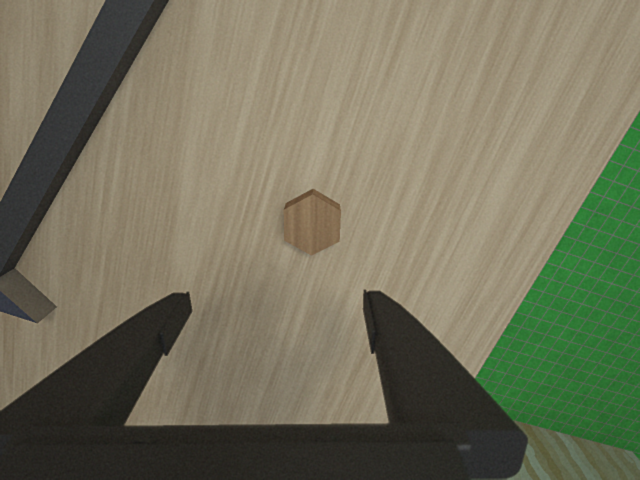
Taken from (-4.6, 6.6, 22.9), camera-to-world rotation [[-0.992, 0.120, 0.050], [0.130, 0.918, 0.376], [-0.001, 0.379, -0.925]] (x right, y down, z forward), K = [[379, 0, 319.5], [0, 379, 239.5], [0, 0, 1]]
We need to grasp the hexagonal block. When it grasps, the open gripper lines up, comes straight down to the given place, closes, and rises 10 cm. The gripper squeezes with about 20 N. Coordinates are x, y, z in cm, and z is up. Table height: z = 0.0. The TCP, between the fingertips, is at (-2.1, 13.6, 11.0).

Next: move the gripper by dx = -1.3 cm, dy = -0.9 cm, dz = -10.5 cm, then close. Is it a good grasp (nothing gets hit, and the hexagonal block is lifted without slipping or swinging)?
No.

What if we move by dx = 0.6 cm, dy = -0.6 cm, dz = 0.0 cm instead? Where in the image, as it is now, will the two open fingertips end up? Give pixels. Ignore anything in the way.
(170, 287) and (345, 286)

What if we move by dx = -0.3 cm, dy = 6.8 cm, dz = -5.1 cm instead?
(258, 357) and (370, 355)

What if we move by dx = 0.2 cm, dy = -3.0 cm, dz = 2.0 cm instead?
(132, 247) and (352, 245)

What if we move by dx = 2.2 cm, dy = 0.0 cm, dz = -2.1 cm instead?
(155, 280) and (304, 278)
